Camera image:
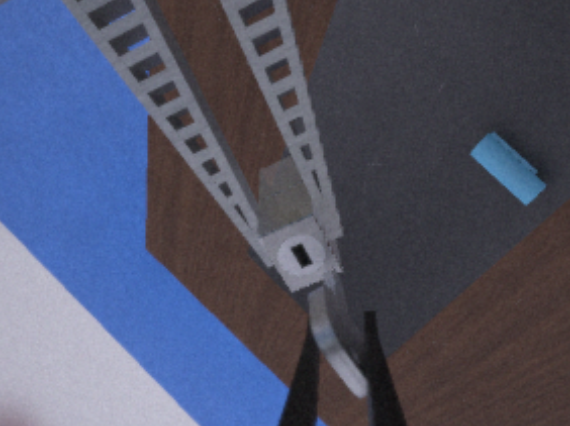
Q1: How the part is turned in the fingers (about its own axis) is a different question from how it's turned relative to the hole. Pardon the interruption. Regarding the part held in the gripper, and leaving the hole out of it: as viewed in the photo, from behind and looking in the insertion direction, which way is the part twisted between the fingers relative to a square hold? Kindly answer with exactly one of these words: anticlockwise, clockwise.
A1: anticlockwise
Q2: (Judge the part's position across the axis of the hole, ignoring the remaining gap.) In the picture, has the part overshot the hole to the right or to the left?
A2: It has overshot to the right.
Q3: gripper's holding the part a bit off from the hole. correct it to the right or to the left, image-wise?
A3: to the left
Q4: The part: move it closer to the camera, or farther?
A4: Closer
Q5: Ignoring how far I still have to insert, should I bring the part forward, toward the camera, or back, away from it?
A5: I should bring it forward.
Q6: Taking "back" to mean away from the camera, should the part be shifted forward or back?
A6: forward
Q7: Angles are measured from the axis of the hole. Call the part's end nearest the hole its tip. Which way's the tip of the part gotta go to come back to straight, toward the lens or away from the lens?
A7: Toward
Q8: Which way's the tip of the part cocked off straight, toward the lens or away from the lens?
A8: Away
